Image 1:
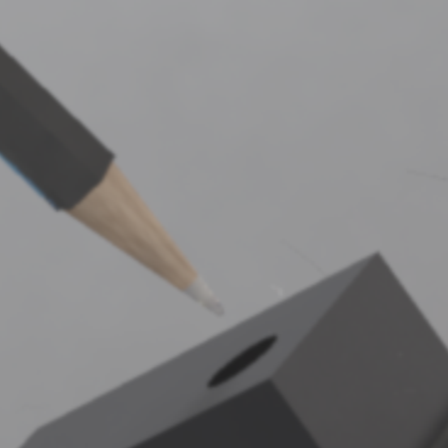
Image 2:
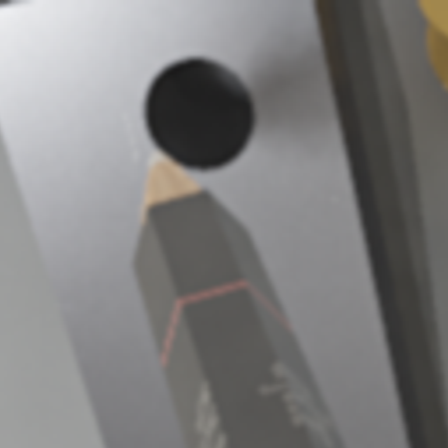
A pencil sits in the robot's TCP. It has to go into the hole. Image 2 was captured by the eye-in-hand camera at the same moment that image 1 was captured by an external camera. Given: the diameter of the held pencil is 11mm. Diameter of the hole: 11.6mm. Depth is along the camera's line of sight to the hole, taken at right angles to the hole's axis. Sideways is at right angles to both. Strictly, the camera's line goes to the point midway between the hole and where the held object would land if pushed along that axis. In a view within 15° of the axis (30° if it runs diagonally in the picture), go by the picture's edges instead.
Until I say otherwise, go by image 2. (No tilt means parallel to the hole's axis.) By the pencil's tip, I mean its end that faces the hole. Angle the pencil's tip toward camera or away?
toward
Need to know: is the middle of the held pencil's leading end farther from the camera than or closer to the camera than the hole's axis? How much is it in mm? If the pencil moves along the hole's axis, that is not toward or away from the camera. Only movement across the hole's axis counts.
farther, 3.5 mm
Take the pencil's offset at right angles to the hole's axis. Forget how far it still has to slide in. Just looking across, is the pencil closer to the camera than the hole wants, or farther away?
farther away
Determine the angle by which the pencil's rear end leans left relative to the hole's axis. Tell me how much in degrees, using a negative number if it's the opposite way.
-12.0
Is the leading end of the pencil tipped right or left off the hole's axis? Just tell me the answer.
left
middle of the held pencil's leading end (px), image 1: (222, 313)
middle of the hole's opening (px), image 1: (242, 361)
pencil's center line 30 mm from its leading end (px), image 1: (66, 164)
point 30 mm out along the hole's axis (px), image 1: (110, 180)
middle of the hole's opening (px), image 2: (199, 115)
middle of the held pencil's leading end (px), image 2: (156, 156)
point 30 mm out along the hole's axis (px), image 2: (167, 220)
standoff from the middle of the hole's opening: 6.1 mm
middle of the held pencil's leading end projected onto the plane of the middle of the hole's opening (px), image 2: (163, 137)
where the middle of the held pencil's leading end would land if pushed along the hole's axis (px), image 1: (248, 349)
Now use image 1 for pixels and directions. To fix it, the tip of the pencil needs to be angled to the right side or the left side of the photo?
It needs to be angled to the left side.
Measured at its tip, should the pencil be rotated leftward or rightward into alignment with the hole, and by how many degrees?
Leftward, 9.9°
